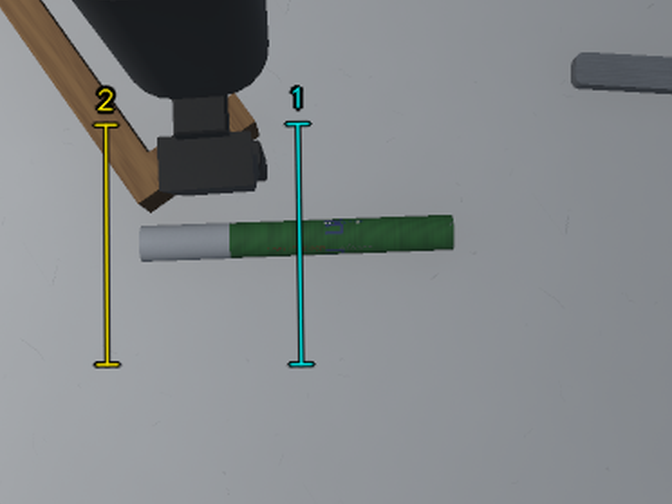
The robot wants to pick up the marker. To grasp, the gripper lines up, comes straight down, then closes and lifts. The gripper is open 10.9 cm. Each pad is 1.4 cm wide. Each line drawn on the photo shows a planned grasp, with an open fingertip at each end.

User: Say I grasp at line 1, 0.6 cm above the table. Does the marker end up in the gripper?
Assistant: Yes
